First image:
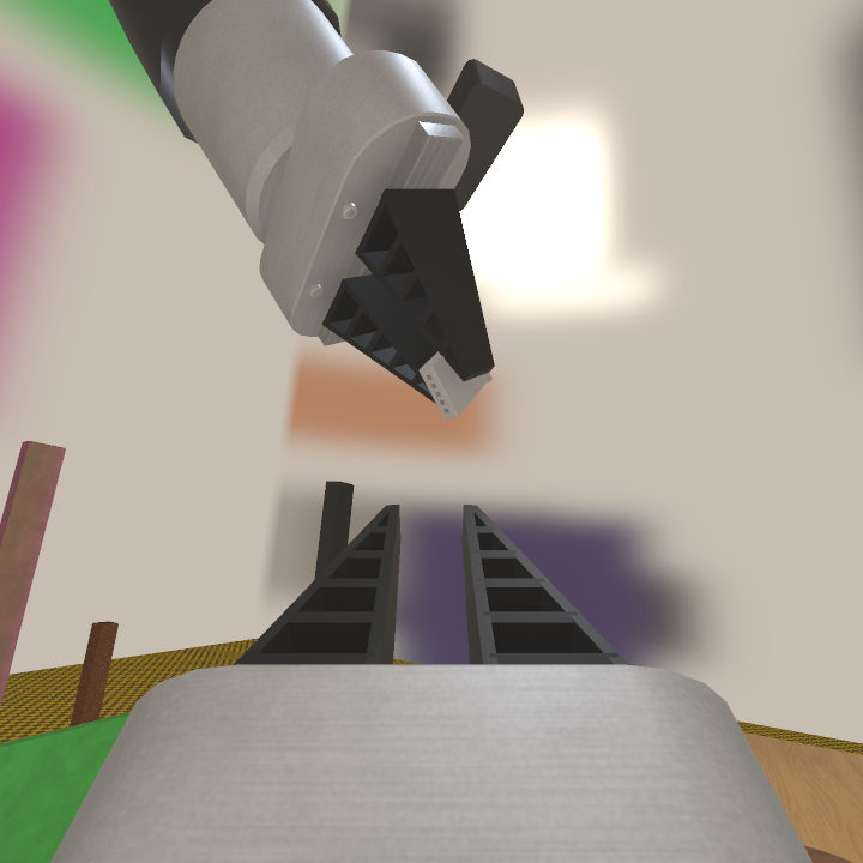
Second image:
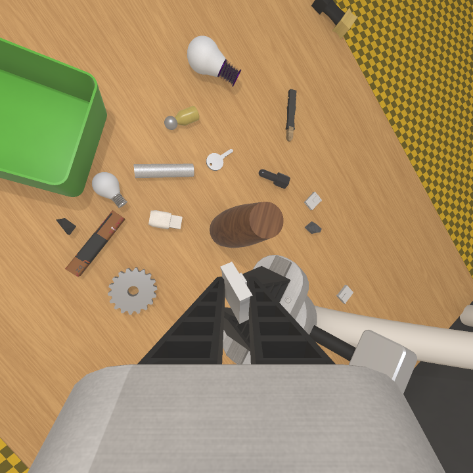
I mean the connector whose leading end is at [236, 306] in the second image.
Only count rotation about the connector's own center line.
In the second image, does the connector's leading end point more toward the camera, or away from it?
away

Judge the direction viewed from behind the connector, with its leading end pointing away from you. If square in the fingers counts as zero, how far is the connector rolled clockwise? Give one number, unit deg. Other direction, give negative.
-27

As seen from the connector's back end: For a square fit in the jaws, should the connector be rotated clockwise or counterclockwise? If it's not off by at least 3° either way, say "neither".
clockwise
